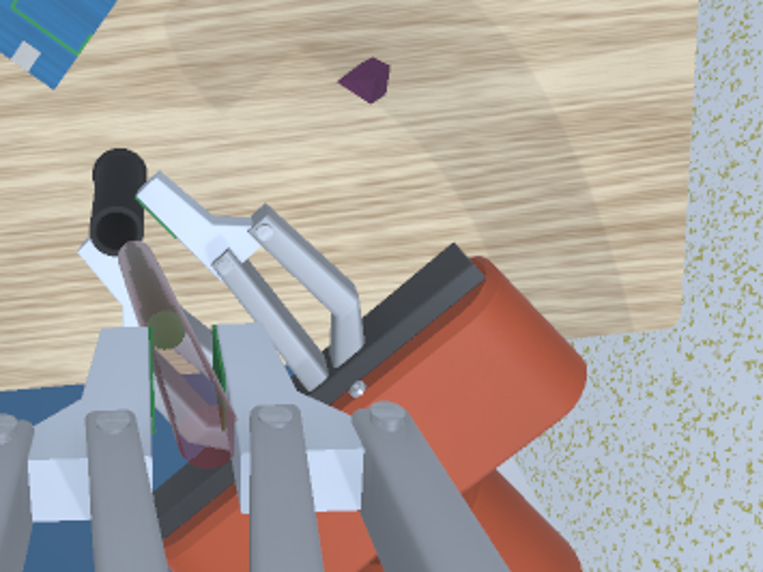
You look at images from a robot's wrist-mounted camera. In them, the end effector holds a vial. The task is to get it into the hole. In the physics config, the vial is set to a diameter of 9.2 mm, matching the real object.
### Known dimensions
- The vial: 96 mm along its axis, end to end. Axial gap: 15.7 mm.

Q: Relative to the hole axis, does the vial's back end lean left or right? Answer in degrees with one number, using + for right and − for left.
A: 5.9
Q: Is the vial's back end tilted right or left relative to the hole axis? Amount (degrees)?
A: Right, 5.9 deg
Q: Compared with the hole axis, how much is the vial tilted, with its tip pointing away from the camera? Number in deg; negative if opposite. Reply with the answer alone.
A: 11.1
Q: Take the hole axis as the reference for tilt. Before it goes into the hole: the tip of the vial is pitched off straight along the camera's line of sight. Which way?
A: Away from the lens
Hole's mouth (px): (116, 231)
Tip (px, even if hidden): (135, 257)
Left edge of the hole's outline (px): (96, 231)
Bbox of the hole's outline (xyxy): [96, 213, 136, 250]
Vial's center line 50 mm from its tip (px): (162, 323)
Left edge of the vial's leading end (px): (119, 257)
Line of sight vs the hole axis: 24.2 deg
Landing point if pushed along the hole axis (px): (135, 231)
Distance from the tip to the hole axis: 5 mm
